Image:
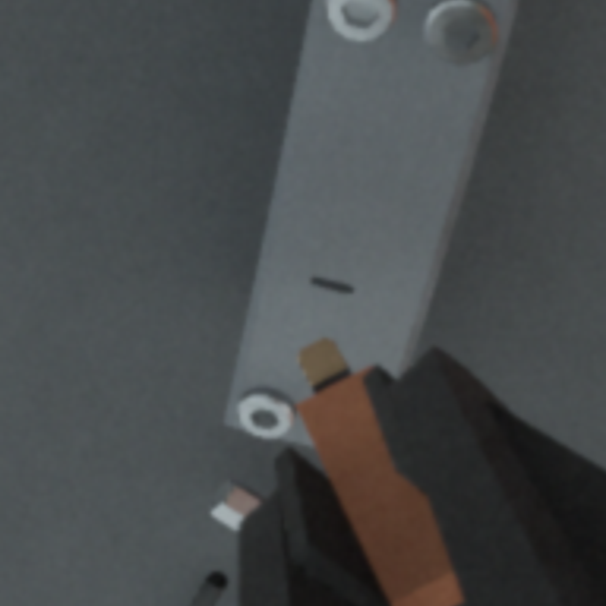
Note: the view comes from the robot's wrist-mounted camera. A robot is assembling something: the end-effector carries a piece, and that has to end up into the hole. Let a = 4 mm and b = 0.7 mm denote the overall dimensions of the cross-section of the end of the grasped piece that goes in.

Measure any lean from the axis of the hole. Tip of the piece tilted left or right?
Left

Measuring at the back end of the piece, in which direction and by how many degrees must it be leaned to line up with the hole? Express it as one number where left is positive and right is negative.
+23°

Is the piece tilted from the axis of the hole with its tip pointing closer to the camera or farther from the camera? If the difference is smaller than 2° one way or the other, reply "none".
farther

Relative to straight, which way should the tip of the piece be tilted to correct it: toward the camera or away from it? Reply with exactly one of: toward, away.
toward

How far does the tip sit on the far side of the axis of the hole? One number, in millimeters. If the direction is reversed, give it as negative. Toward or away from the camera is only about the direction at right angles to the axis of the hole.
3

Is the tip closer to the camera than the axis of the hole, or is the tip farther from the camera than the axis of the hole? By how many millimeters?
farther, 3 mm

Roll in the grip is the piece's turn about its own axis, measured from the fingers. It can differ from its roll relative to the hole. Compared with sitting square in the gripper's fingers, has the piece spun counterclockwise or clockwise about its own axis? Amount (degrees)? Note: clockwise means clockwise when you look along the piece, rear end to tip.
clockwise, 20°

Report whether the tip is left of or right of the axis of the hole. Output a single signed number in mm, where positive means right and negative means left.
0

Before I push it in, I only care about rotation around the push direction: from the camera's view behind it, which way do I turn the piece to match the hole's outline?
Clockwise

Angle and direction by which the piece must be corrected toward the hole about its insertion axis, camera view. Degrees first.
34° clockwise

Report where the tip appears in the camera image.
[312, 345]

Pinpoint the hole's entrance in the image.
[331, 285]

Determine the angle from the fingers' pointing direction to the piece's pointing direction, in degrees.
14°

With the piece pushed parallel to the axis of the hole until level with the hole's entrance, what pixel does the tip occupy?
[322, 307]

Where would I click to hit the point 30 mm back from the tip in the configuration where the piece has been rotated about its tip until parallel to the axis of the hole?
[249, 580]
